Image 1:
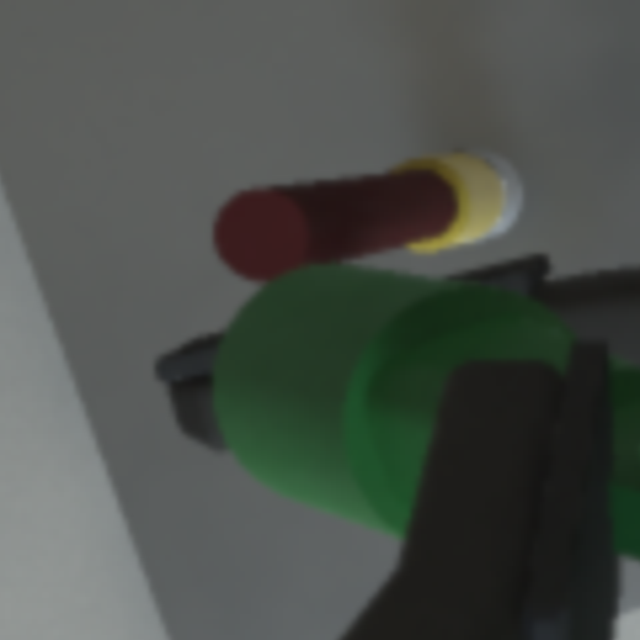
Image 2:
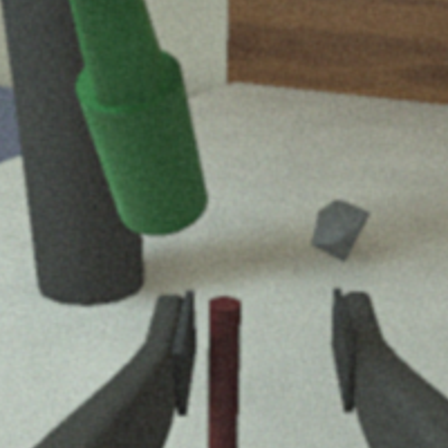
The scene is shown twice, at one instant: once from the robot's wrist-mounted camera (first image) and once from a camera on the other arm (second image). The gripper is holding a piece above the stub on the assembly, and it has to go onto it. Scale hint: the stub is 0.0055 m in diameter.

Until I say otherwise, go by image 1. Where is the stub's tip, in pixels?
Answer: [260, 235]

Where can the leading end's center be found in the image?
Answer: [330, 384]

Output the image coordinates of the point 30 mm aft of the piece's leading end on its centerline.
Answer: [546, 439]

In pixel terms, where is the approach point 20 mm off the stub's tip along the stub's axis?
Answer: [181, 250]

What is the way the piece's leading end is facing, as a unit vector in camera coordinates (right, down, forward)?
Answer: [-0.48, -0.12, 0.87]

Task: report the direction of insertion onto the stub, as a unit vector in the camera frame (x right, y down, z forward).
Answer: [0.00, -0.13, 0.99]

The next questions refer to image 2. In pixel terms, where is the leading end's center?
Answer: [164, 204]

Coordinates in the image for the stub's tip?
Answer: [224, 302]

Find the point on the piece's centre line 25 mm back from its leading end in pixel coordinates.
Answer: [121, 50]

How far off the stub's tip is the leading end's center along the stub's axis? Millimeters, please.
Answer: 17.7 mm

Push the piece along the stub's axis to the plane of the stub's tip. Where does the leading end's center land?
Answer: [167, 315]

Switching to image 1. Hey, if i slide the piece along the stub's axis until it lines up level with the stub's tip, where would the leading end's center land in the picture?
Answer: [386, 358]

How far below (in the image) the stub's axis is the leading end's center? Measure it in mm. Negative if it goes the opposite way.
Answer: 7.2

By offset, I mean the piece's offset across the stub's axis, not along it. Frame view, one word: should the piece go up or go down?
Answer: up

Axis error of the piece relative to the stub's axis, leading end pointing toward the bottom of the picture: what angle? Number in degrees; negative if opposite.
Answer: -1

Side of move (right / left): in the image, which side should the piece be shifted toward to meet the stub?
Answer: Left

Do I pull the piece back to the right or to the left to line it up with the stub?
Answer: left
